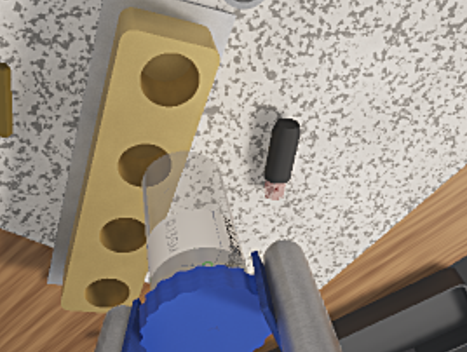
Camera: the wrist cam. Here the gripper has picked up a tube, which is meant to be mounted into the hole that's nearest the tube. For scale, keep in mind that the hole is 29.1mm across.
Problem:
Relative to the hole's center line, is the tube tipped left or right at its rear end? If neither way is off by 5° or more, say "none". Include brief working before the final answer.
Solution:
Tip at (182, 181)
50 mm back along its center line: (202, 295)
If it were straight, that would be at (202, 295)
The difference has a component of 0.0 px right
At about 3.68 px/mm, that's 0.0 / 3.68 = 0.0 mm
Its rear end leans asin(0.0 / 50) = 0° that way
Answer: none
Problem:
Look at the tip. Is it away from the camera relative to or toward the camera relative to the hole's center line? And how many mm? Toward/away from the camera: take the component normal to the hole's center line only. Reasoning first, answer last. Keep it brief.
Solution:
Tip at (182, 181), hole at (170, 80)
Gap along the axis ≈ 86.0 mm
Pushed straight in, it lands at (162, 70)
Its miss has a component of 11.5 px toward the camera
Scale that way ≈ 1.89 px/mm
Offset = 11.5 / 1.89 = 6.1 mm
Answer: Toward, 6.1 mm
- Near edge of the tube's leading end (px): (176, 153)
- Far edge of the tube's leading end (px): (187, 208)
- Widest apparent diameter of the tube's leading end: 72 px
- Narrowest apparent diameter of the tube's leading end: 56 px
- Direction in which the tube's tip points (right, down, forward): [-0.16, -0.60, 0.78]
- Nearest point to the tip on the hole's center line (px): (192, 193)
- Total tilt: 0°
